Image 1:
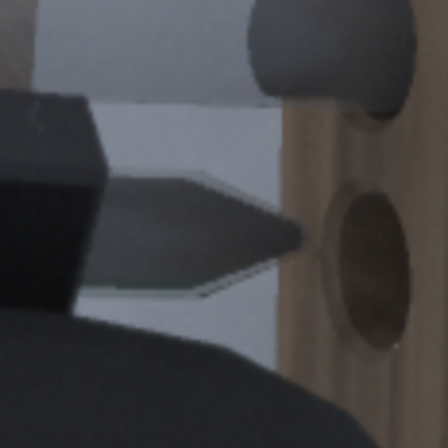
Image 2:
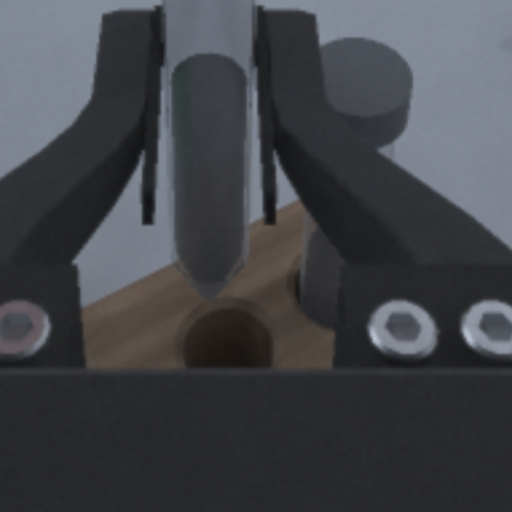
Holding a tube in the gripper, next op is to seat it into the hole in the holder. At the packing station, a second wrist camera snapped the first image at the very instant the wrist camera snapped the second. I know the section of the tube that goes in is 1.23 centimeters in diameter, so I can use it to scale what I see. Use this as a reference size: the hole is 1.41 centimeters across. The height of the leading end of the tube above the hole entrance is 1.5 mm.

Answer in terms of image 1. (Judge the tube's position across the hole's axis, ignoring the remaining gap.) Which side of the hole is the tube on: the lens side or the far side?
the far side
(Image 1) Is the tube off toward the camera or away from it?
away
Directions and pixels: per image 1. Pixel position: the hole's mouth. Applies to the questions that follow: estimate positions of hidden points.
(362, 269)
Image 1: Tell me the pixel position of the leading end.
(303, 236)
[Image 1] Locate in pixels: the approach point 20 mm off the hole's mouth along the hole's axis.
(152, 265)
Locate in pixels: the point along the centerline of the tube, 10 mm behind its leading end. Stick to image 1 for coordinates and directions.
(204, 233)
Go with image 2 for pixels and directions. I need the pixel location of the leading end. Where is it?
(209, 291)
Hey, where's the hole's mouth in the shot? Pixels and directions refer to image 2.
(228, 345)
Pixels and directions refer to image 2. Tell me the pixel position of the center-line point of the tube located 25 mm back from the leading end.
(209, 187)
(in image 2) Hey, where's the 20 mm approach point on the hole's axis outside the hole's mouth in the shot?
(230, 263)
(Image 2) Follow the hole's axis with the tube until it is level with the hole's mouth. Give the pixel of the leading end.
(209, 296)
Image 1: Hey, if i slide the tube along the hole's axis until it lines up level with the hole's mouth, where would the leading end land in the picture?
(318, 236)
